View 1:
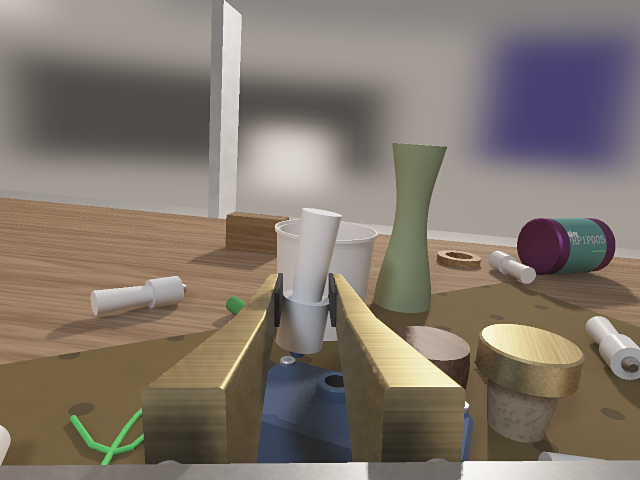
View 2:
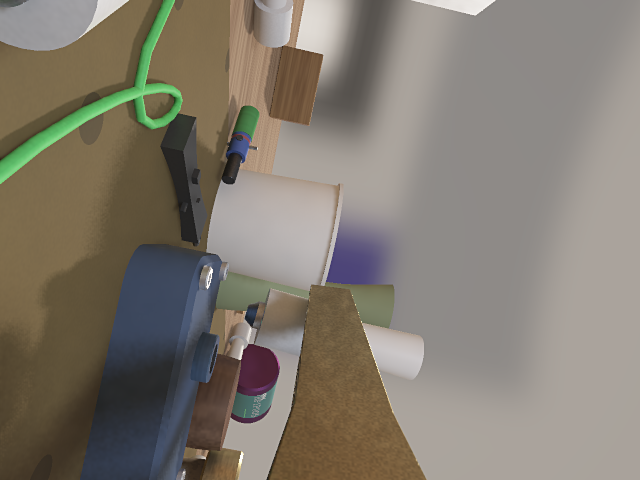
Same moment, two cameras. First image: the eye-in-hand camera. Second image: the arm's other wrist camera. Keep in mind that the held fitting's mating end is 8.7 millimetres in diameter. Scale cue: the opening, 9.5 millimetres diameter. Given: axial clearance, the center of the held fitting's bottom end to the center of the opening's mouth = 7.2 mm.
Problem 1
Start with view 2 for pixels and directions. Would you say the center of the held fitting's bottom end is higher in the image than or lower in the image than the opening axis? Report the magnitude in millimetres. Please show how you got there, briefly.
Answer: Tip at (246, 311), opening at (213, 358)
Gap along the axis ≈ 7.2 mm
Pushed straight in, it lands at (223, 307)
Its miss has a component of 52.4 px toward the top of the picture
Scale that way ≈ 3.23 px/mm
Offset = 52.4 / 3.23 = 16.2 mm
Answer: Higher, 16.2 mm

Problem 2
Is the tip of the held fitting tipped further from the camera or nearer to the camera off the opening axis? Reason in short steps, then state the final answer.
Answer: If it were straight, the held fitting would be seen about 86° from end-on
It's seen about 91° from end-on
Its back end leans 91 - 86 = 5° further from the camera, so its tip points nearer to the camera
Answer: Nearer

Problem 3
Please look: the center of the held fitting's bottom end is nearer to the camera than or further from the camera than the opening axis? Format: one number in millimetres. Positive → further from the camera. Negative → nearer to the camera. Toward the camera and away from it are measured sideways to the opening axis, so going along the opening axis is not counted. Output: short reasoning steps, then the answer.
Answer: View 2: tip at (246, 311), opening at (213, 358)
View 1: tip at (296, 355), opening at (336, 381)
Let g be the gap along the axis, d the offset away from view 2's camera, and s the offset downward in view 2
s ≈ -16.2 mm
In view 2 it looks 6.6 mm out along the axis: 0.99 g + 0.11 d + 0.01 s = 6.6
In view 1 it looks -16.6 mm across the axis (right is positive): 0.49 d + 0.87 s = -16.6
Solving: g = 7.4 mm, d = -5.1 mm
Answer: -5.1

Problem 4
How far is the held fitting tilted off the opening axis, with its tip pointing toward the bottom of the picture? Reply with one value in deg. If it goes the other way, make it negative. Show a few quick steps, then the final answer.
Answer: Tip at (246, 311)
50 mm back along its center line: (392, 351)
If it were straight, that would be at (398, 341)
The difference has a component of 10.4 px toward the bottom of the picture
At about 3.11 px/mm, that's 10.4 / 3.11 = 3.3 mm
Its back end leans asin(3.3 / 50) = 4° that way, so its tip points toward the top of the picture
Answer: -4
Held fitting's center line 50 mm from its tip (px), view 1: (318, 232)
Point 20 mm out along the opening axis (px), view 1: (340, 333)
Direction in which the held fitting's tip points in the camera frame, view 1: [-0.17, 0.97, 0.18]
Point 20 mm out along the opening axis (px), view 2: (275, 370)
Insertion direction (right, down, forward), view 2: [-0.98, -0.20, -0.05]
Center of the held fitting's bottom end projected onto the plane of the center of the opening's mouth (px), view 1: (295, 372)
